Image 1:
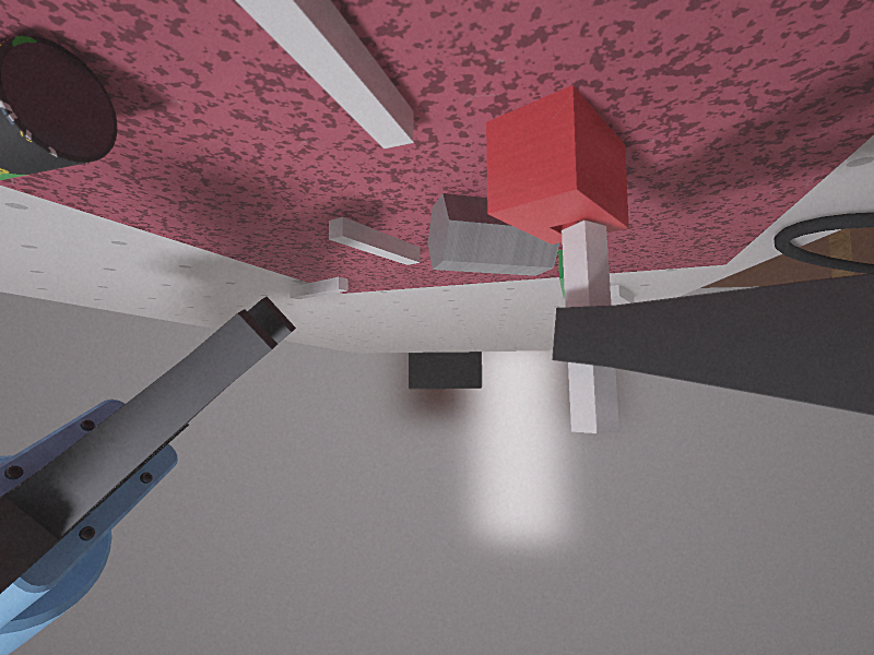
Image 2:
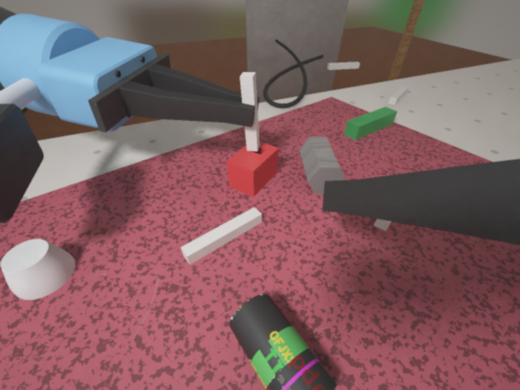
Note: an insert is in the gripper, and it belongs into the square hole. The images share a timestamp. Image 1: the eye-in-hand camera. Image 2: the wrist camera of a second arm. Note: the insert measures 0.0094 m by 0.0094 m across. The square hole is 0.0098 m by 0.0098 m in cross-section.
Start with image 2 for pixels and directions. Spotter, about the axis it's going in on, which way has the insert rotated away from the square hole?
Counterclockwise
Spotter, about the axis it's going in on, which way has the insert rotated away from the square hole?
Counterclockwise
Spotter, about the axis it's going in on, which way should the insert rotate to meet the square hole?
Clockwise
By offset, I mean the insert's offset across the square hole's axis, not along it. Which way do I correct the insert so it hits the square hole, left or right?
right
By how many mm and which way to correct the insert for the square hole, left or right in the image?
4.7 mm right
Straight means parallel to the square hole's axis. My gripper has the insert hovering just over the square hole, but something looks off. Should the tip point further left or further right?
Further left.
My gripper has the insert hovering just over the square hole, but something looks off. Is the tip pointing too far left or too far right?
Too far right.
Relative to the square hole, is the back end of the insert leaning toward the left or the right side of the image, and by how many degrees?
Toward the left side, 3.2 degrees
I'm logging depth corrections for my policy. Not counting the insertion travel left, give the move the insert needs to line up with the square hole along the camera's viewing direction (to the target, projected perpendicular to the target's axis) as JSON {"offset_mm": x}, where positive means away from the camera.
{"offset_mm": -1.7}
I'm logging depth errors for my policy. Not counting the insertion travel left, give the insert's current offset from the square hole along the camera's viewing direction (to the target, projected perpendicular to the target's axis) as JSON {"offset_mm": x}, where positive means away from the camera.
{"offset_mm": 1.7}
